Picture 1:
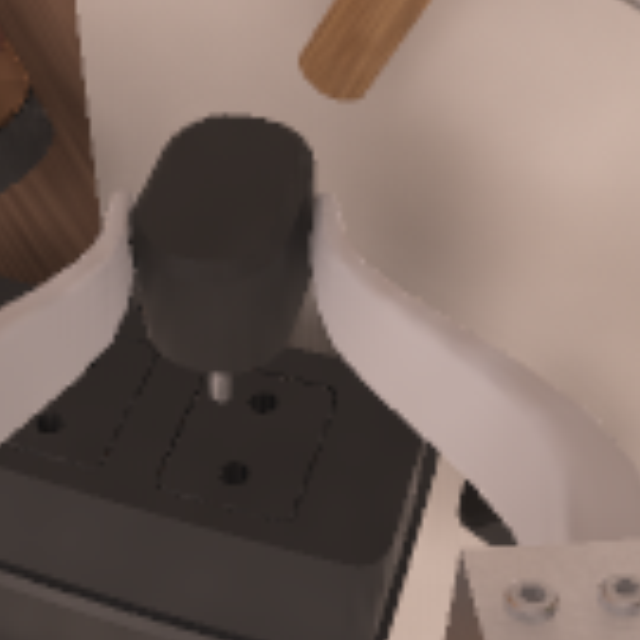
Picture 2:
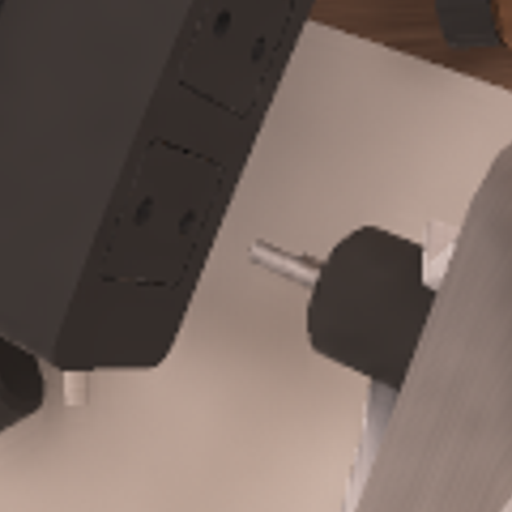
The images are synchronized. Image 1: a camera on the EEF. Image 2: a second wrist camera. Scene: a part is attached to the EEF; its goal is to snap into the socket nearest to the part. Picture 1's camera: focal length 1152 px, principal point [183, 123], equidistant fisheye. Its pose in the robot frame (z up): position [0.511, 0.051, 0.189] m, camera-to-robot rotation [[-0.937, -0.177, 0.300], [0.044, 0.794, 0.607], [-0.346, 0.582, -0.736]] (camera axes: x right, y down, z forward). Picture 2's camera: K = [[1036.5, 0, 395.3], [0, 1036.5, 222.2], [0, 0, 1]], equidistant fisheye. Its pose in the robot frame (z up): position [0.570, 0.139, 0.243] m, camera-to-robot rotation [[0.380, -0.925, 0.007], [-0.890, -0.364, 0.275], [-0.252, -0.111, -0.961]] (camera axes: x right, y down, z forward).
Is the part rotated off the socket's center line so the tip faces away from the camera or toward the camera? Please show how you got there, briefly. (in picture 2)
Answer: If it were straight, the part would be seen about 69° from end-on
It's seen about 62° from end-on
Its back end leans 69 - 62 = 7° toward the camera, so its tip points away from the camera
So: away

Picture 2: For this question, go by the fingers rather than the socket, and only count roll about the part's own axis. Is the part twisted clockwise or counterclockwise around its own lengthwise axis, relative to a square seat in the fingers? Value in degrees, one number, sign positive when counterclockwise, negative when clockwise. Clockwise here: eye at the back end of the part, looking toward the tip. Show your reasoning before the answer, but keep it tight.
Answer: Across its tip, its midline runs from [273, 267] to [281, 247]
Square in the fingers, that would run from [275, 267] to [279, 247]
So it's rolled about 18° clockwise
So: -18

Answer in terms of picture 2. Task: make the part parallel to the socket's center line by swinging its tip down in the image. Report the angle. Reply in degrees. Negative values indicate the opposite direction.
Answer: 0

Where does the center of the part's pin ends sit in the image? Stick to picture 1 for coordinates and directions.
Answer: [238, 351]

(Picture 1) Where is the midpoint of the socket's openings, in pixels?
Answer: [249, 437]

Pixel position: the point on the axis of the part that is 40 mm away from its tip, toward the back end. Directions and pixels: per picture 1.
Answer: [224, 208]

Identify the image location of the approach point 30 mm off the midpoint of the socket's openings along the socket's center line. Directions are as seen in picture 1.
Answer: [248, 339]

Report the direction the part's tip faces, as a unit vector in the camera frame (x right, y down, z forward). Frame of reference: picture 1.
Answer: [0.09, 0.72, 0.69]

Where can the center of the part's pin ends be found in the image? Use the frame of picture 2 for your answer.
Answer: [277, 257]

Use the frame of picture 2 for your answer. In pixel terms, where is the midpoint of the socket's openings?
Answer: [165, 218]

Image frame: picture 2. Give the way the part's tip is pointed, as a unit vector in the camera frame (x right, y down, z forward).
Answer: [-0.86, -0.34, 0.39]

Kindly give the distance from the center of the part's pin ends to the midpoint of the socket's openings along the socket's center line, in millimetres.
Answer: 25.7 mm

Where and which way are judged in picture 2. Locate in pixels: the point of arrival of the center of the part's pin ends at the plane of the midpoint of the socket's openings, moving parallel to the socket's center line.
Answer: [169, 209]

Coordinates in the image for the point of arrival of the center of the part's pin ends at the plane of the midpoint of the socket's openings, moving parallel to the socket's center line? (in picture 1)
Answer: [240, 434]
